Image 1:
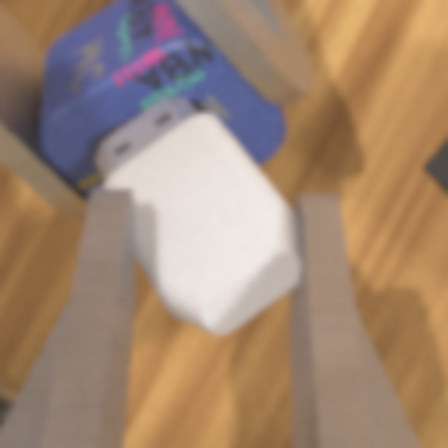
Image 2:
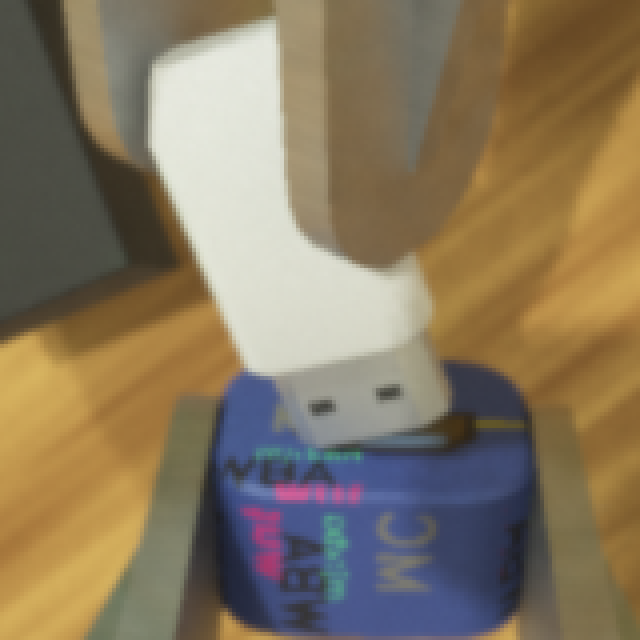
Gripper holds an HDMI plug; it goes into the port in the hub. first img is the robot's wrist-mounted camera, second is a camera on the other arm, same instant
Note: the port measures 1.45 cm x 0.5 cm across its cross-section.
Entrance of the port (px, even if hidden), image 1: [148, 135]
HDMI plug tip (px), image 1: [141, 130]
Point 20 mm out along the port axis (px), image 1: [154, 246]
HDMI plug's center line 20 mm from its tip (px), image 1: [195, 210]
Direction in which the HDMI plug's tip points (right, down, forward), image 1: [-0.34, -0.42, 0.84]
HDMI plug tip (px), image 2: [375, 425]
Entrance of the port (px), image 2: [385, 431]
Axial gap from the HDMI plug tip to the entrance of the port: 2 mm
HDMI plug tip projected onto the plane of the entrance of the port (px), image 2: [374, 448]
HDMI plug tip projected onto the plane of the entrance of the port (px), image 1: [140, 118]
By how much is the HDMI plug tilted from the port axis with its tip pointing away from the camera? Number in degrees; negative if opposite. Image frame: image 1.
+12
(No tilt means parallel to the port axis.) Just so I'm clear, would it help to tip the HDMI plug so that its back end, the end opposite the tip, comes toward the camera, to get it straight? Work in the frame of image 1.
No
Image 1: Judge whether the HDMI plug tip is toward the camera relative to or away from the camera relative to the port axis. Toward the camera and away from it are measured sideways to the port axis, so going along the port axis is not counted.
Toward
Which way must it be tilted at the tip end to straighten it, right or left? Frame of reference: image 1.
right
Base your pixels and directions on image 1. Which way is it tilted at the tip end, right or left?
left
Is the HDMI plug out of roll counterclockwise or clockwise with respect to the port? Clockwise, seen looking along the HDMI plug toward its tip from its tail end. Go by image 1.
Clockwise
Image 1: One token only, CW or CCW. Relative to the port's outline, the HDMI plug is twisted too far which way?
CW
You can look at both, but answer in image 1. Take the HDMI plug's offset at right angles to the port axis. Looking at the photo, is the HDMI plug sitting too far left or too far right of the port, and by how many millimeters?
Too far left, 1 mm
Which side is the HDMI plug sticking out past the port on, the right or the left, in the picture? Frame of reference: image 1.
left
